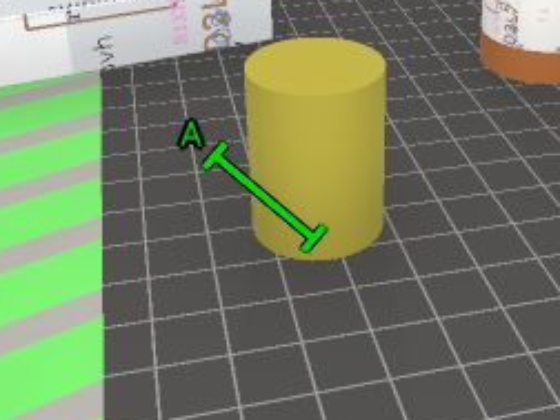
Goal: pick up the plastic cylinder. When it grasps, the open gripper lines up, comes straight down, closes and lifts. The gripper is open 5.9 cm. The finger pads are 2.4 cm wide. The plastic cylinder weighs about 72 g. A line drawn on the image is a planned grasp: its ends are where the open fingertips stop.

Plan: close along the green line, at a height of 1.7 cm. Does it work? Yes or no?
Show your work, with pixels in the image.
Open fingertips: (215, 155) and (313, 238)
Way in: clear.
The fingers overlap it by 4.0 cm from their tips.
Width at the pads: 3.8 cm
Once gripped, the pads press on it about 15° from head-on.
Weight: about 72 g
Center of mass: (316, 146), 1.6 cm horizontally from the middle of where it's gripped
The pads can hold that.
Answer: Yes
